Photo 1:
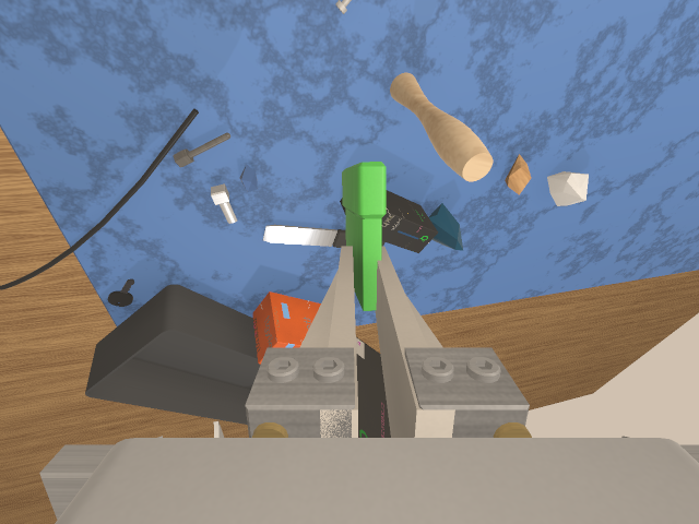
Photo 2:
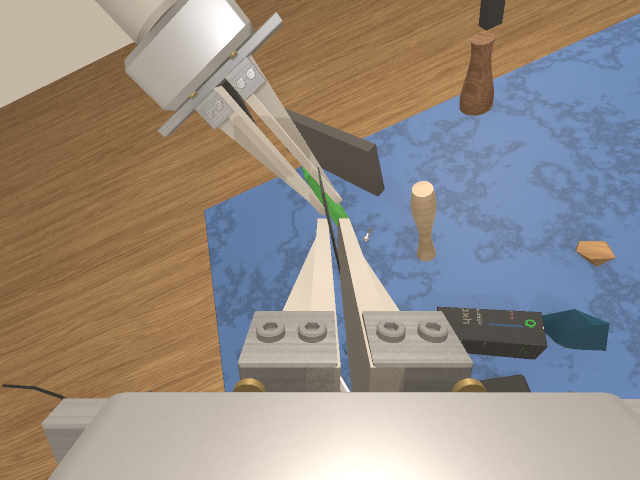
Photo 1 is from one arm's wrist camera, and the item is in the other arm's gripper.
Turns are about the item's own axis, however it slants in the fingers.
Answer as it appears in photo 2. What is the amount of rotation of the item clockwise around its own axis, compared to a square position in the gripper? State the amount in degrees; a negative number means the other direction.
-13

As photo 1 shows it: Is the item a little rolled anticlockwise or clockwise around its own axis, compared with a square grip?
Clockwise

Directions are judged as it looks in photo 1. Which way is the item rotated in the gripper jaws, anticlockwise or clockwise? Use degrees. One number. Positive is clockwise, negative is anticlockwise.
+13
